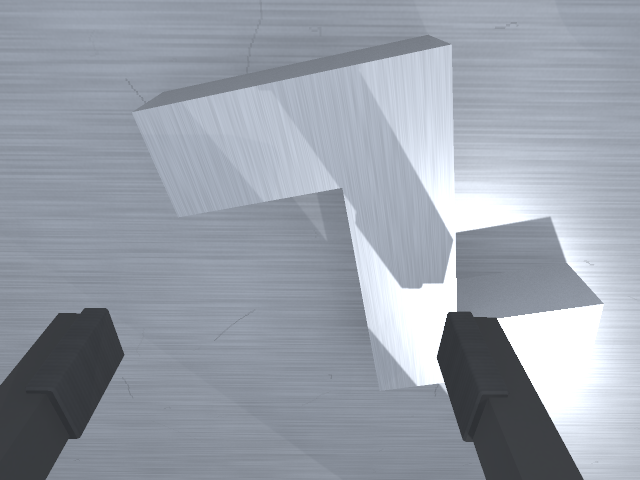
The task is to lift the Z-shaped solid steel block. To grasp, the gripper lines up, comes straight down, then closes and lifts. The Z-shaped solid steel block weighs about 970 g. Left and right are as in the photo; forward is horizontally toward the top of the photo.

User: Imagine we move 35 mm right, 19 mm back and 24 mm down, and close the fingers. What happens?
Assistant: A finger hits the Z-shaped solid steel block on the way in.

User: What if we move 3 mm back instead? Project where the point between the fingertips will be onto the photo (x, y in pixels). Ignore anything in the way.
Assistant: (280, 341)

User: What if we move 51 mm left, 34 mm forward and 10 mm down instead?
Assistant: (70, 206)

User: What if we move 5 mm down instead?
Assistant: (281, 320)

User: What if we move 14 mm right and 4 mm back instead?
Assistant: (330, 343)
